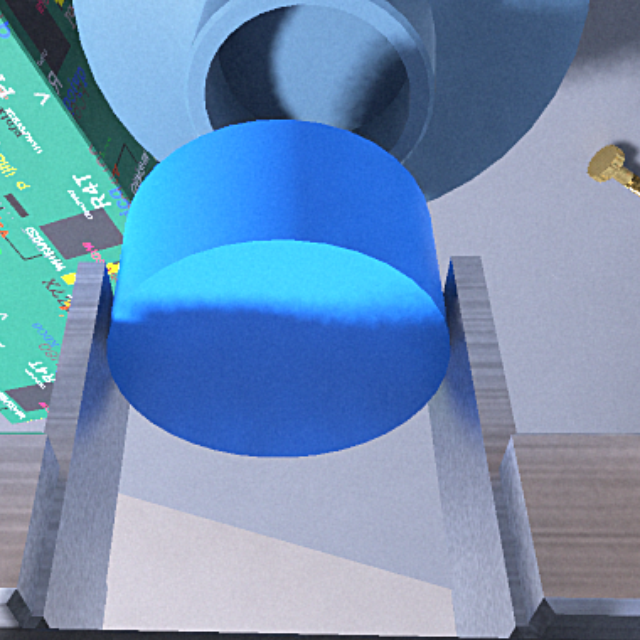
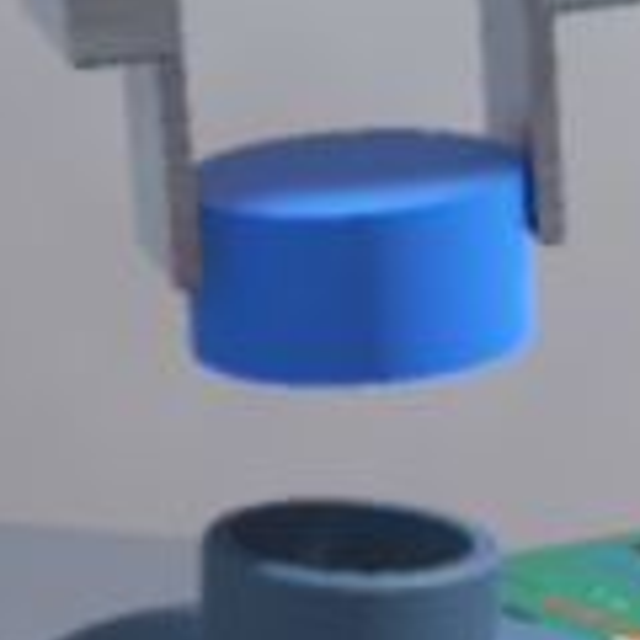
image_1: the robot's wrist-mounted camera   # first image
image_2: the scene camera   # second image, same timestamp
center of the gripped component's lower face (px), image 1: (276, 248)
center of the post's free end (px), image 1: (305, 104)
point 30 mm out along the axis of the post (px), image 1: (282, 245)
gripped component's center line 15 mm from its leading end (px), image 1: (276, 330)
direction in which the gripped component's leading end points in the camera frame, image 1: [0.05, -0.80, 0.60]
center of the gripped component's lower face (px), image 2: (360, 338)
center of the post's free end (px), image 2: (351, 538)
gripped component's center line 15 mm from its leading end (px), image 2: (352, 218)
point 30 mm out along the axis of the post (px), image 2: (362, 298)
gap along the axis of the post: 23.2 mm
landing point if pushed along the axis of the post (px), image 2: (352, 521)
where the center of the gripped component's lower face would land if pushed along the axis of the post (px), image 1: (293, 143)
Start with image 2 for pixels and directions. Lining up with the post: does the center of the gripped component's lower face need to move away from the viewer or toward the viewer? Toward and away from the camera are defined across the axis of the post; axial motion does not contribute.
toward
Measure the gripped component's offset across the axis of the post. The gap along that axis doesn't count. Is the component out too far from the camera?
Yes
